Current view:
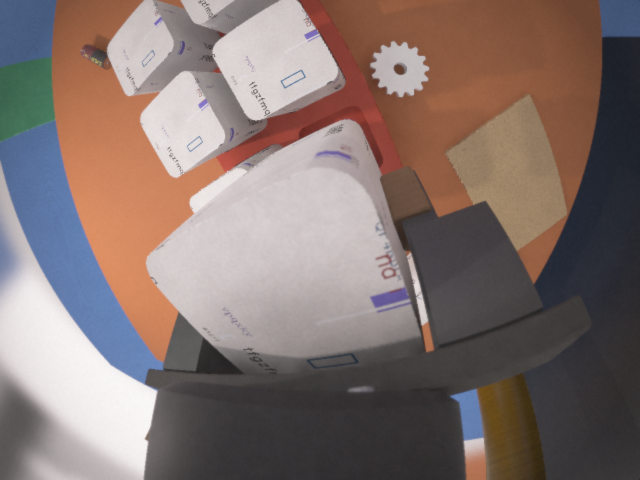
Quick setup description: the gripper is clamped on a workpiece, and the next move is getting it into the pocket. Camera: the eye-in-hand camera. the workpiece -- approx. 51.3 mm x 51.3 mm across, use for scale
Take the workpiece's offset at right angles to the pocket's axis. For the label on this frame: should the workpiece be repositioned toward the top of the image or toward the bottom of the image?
Top
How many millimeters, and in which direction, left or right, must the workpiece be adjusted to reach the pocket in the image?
1.3 mm, right
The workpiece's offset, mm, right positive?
-1.3 mm
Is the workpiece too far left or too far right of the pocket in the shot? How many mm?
Left, 1.3 mm
